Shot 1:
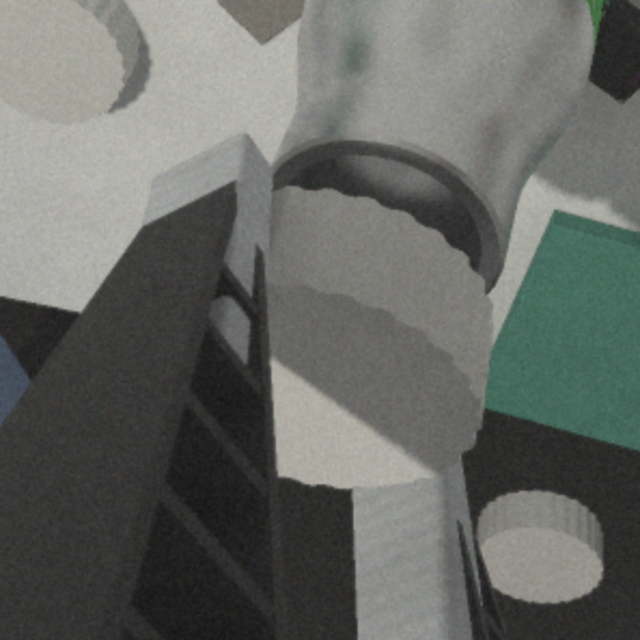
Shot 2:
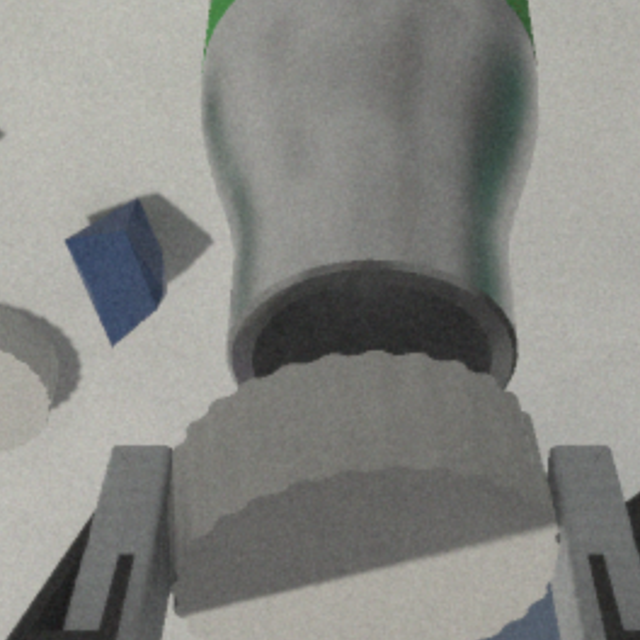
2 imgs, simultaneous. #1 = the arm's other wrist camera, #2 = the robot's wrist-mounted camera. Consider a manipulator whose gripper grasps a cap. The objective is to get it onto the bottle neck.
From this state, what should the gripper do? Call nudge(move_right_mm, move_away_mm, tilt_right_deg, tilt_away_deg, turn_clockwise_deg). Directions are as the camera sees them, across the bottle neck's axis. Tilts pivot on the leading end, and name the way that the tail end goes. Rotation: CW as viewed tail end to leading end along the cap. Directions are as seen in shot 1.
nudge(3.0, 0.0, -5, -4, 0)
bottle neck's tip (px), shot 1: [377, 237]
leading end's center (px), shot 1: [329, 300]
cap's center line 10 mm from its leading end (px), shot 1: [313, 367]
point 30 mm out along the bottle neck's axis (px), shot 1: [315, 416]
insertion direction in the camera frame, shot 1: [0.27, -0.60, 0.75]
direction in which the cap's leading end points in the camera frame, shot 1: [0.21, -0.68, 0.71]
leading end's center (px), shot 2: [354, 469]
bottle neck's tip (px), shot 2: [372, 363]
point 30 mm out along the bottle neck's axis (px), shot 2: [374, 599]
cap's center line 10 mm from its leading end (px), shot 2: [364, 548]
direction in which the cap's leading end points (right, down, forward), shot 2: [-0.11, -0.72, 0.68]
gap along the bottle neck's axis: 13 mm
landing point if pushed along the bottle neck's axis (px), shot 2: [354, 375]
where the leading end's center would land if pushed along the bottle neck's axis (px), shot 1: [356, 229]
